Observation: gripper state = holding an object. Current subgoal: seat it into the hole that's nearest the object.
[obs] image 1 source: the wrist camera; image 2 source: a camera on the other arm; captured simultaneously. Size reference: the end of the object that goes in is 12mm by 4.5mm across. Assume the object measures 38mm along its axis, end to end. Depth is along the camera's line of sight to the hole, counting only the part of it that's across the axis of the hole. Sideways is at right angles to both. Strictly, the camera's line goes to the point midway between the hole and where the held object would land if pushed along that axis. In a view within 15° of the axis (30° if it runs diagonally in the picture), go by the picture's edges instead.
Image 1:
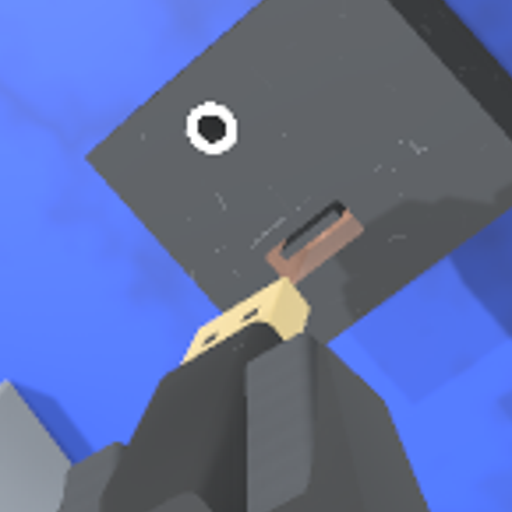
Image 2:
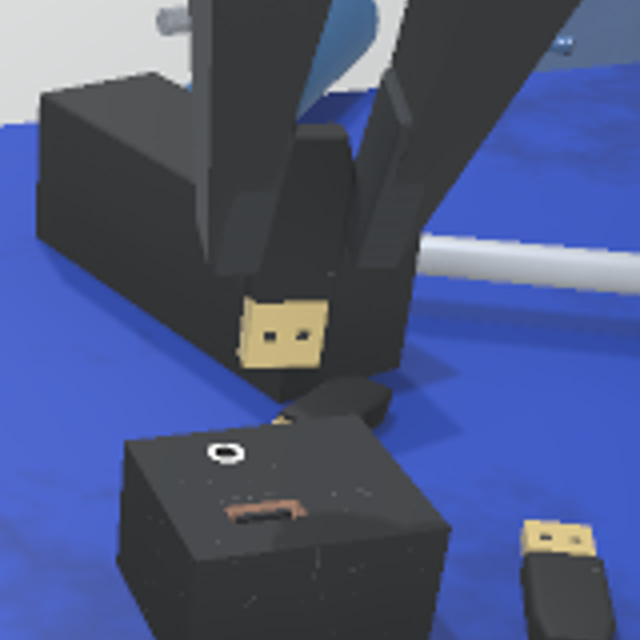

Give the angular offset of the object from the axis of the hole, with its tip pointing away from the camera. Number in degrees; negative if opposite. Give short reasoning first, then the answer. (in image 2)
Tip at (278, 360)
30 mm back along its center line: (304, 181)
If it were straight, that would be at (300, 178)
The difference has a component of 2.7 px towards the camera
At about 2.56 px/mm, that's 2.7 / 2.56 = 1.1 mm
Its back end leans asin(1.1 / 30) = 2° that way, so its tip points away from the camera
=> 2
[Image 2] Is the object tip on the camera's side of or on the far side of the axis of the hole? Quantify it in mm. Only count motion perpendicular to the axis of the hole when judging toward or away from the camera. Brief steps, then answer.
Image 2: tip at (278, 360), hole at (266, 511)
Image 1: tip at (253, 318), hole at (313, 243)
Let g be the gap along the axis, d the offset away from image 2's camera, and s the offset to the right in image 2
s ≈ -1.0 mm
In image 2 it looks 23.7 mm out along the axis: 0.85 g + 0.53 d = 23.7
In image 1 it looks 9.9 mm out along the axis: 0.42 g - 0.69 d - 0.59 s = 9.9
Solving: g = 26.3 mm, d = 2.5 mm
=> Far side, 2.5 mm
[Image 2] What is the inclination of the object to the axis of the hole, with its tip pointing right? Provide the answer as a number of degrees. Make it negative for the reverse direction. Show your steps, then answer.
Tip at (278, 360)
30 mm back along its center line: (304, 181)
If it were straight, that would be at (300, 178)
The difference has a component of 4.4 px right
At about 6.9 px/mm, that's 4.4 / 6.9 = 0.6 mm
Its back end leans asin(0.6 / 30) = 1° that way, so its tip points left
=> -1
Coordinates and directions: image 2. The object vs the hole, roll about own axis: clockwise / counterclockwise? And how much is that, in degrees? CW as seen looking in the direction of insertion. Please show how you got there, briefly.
Across its tip, its midline runs from (240, 362) to (315, 359)
Matched to the hole, that would run from (242, 364) to (313, 357)
So it's rolled about 6° clockwise
=> Clockwise, 6 deg
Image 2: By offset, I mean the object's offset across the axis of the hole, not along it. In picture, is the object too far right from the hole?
No
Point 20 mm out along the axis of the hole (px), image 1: (282, 311)
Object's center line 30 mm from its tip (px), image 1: (186, 483)
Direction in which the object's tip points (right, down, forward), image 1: [0.20, -0.23, 0.95]
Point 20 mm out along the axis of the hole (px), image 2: (279, 405)
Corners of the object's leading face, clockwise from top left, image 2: (237, 355), (311, 352), (319, 366), (244, 369)
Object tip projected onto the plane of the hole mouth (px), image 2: (260, 503)
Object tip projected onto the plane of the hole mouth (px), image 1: (300, 227)
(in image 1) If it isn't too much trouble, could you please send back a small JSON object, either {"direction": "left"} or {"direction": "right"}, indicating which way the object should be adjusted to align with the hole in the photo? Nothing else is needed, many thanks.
{"direction": "right"}
